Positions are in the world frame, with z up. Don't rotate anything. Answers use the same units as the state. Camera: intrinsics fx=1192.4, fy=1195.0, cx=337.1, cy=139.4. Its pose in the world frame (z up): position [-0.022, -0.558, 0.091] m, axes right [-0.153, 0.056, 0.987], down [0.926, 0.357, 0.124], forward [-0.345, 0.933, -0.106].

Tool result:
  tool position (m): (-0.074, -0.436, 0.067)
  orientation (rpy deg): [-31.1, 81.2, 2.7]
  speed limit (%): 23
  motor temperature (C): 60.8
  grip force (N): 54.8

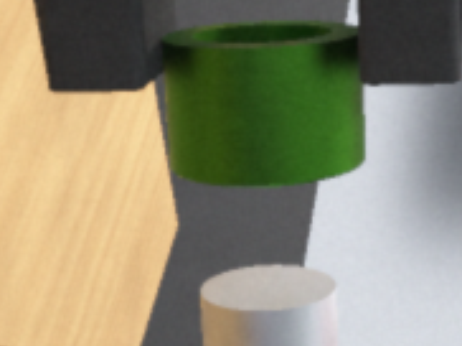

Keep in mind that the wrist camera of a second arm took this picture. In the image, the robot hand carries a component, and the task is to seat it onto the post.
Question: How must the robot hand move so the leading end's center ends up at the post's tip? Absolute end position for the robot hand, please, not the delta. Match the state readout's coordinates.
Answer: (-0.060, -0.434, 0.069)
